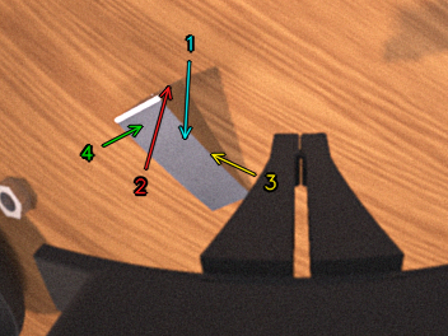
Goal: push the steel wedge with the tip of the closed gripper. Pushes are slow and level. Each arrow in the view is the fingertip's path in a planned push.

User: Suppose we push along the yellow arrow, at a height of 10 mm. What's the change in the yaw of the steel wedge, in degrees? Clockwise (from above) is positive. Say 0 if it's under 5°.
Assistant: 20
